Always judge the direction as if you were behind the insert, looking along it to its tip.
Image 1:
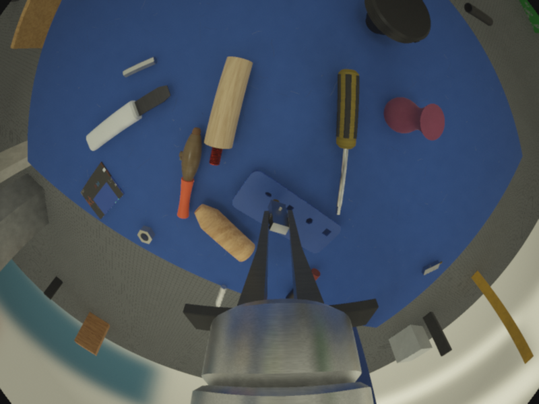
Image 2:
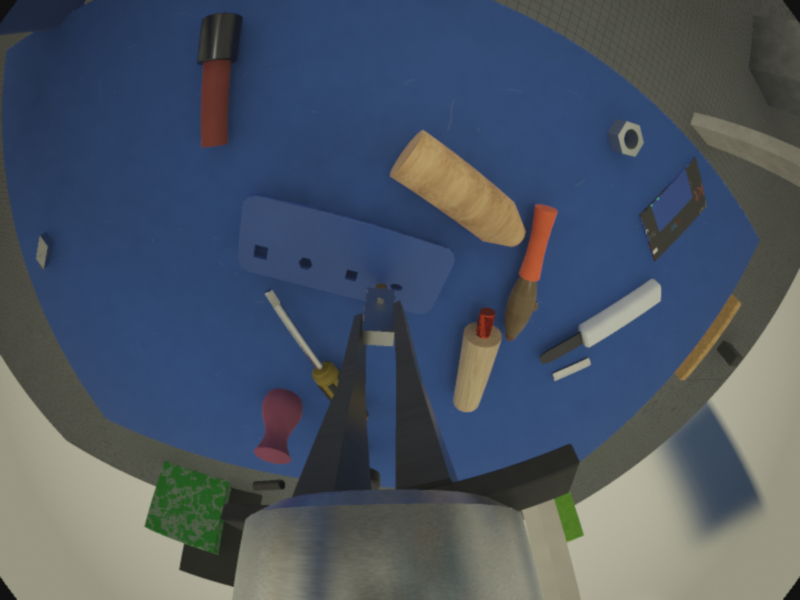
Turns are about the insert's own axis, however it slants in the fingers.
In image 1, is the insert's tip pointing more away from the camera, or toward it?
Away
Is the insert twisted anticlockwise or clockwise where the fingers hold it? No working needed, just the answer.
Clockwise
